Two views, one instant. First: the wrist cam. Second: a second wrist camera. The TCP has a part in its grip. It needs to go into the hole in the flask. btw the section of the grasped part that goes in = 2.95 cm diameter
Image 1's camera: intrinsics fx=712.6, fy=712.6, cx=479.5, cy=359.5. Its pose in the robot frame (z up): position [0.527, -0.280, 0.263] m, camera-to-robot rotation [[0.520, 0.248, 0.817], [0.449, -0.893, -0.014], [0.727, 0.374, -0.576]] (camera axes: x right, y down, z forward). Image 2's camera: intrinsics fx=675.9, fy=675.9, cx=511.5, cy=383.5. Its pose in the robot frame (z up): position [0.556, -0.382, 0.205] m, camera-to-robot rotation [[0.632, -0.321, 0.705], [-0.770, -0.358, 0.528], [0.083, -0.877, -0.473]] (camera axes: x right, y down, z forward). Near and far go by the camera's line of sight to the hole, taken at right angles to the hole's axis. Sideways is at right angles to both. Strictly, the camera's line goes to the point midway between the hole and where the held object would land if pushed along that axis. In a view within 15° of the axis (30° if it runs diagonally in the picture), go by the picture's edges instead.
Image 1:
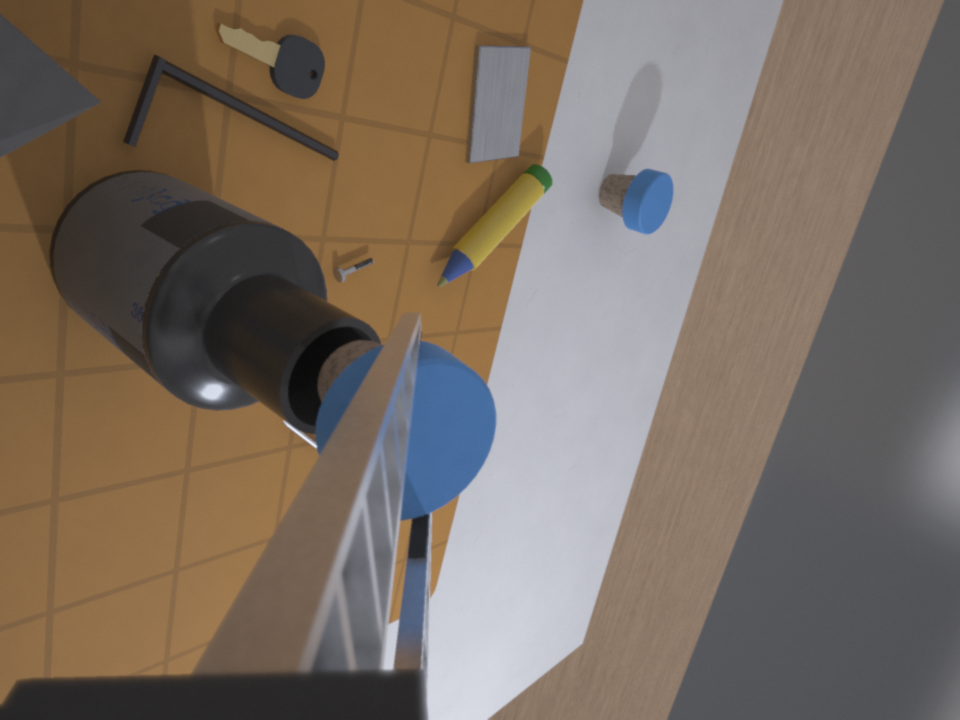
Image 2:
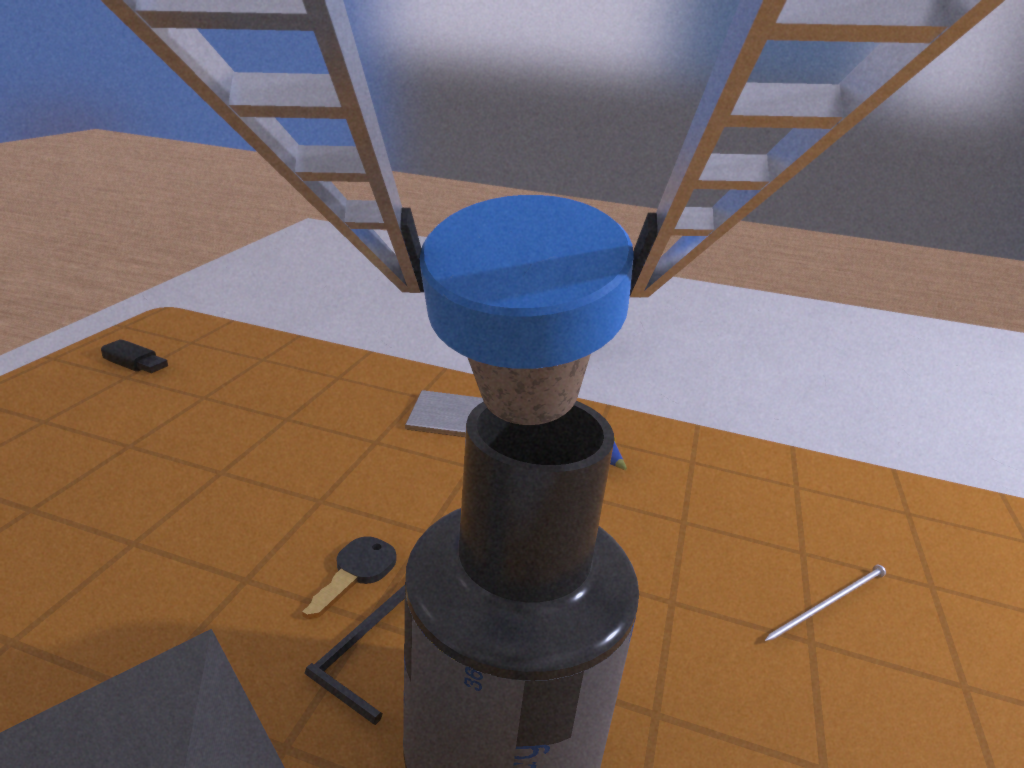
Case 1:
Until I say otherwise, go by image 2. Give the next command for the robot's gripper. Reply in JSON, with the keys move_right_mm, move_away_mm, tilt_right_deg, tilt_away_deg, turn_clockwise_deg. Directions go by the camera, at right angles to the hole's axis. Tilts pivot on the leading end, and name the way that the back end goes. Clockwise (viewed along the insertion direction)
{"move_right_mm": 3.5, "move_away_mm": -0.5, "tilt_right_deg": 5, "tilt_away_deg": 16, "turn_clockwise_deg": 0}
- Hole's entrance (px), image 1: [334, 377]
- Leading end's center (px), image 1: [358, 379]
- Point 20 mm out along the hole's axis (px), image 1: [380, 406]
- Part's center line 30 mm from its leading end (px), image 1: [405, 427]
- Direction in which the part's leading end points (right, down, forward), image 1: [-0.51, -0.36, 0.78]
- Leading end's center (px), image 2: [529, 389]
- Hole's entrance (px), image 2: [540, 428]
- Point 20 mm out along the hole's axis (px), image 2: [549, 352]
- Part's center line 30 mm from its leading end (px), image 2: [526, 283]
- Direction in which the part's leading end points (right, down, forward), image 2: [0.04, 0.72, 0.70]
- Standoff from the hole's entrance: 9.9 mm
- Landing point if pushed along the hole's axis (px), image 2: [525, 425]
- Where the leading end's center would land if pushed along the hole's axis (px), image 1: [335, 365]

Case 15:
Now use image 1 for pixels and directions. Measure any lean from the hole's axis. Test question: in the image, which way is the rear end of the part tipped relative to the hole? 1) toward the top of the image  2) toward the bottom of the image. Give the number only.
2

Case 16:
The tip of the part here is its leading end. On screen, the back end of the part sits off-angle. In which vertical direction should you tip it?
Up
